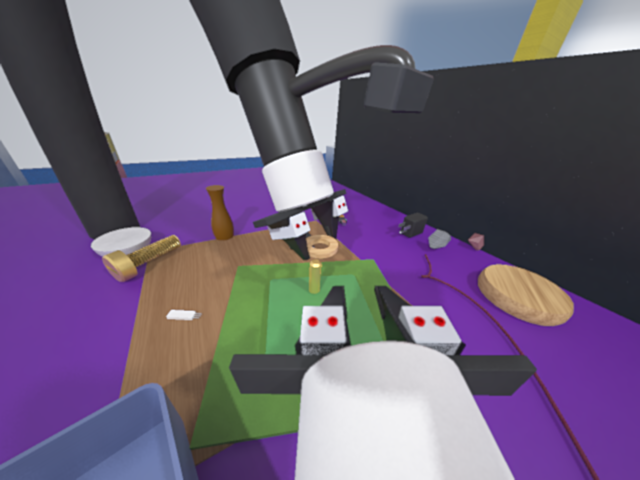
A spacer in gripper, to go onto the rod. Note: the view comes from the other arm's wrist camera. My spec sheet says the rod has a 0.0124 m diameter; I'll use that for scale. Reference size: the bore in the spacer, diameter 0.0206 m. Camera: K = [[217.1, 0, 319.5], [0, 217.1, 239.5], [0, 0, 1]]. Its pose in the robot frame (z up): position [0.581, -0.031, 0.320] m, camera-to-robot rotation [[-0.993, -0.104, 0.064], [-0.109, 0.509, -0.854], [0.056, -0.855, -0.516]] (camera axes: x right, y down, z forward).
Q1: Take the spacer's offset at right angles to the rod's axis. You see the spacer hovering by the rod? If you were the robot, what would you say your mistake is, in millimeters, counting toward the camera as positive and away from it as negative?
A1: -5.1 mm
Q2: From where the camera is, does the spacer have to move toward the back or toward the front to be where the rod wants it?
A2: front
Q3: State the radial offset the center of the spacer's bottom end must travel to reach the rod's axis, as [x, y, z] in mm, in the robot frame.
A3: [3.4, 5.4, 0.0]
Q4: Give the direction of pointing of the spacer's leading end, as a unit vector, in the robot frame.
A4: [-0.04, -0.01, -1.00]
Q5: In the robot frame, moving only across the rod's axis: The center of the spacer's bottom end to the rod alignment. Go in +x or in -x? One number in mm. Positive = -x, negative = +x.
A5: -3.4
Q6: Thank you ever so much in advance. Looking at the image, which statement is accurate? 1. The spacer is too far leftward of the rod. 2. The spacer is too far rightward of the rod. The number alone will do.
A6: 2
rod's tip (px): (315, 261)
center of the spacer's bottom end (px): (320, 248)
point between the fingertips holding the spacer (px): (321, 250)
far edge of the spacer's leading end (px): (320, 239)
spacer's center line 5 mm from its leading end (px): (320, 244)
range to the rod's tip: 23.2 cm
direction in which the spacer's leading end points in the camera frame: [-0.01, 0.85, 0.52]
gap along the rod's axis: 14.2 mm
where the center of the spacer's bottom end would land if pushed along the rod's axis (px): (319, 259)
